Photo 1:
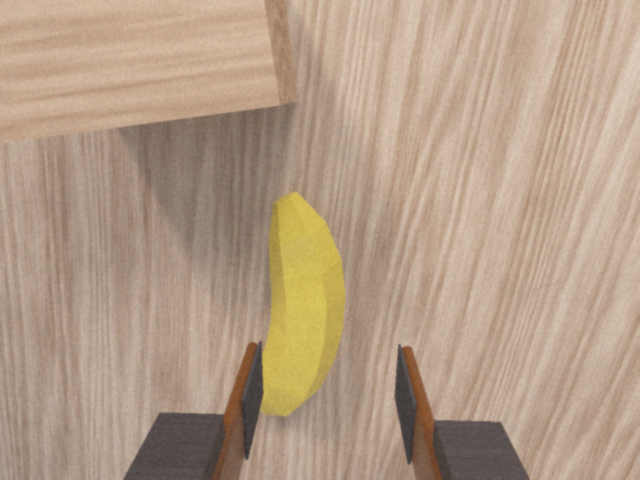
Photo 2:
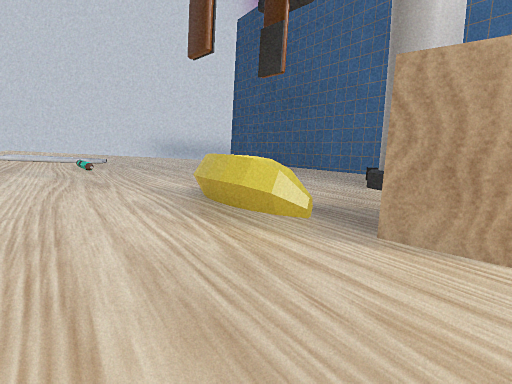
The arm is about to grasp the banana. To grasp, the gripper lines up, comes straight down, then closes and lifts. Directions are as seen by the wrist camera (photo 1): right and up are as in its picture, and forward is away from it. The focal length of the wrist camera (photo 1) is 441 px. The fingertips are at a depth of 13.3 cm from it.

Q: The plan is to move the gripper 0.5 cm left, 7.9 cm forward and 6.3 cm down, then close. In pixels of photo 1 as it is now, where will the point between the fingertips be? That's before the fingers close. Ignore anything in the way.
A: (314, 452)

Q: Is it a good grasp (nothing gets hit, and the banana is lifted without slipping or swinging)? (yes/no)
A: no

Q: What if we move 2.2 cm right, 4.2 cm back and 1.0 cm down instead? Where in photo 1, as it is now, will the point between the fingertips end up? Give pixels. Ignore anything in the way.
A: (441, 479)

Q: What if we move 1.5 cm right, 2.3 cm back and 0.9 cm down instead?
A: (391, 433)

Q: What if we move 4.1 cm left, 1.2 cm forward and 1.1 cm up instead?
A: (203, 325)

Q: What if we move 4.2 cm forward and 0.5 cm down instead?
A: (326, 350)

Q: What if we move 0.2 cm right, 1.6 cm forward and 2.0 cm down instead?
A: (335, 415)

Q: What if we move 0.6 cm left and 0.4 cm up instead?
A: (308, 355)

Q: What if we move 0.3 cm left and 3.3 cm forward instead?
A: (318, 343)

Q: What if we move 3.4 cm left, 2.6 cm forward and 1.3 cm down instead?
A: (231, 382)
